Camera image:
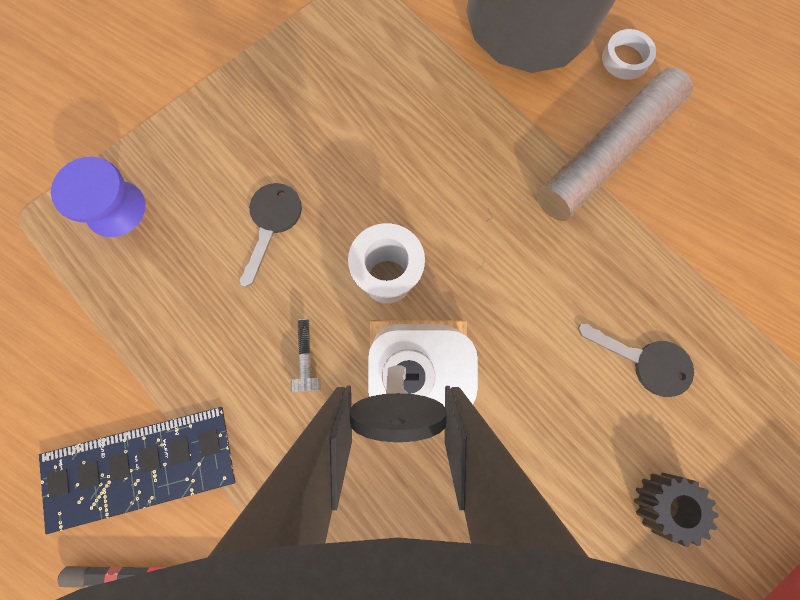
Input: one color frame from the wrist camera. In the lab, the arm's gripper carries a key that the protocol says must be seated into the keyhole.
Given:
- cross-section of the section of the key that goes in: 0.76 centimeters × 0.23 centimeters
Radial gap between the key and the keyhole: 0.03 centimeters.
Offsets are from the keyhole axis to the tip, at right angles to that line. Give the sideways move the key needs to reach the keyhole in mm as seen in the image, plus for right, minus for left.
+4 mm
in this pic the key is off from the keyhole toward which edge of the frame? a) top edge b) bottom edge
a
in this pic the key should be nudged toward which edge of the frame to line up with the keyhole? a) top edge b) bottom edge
b
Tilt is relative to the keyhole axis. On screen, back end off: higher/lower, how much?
Lower, 7°
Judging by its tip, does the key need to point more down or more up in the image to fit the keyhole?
down
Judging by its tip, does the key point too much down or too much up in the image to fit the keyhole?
up
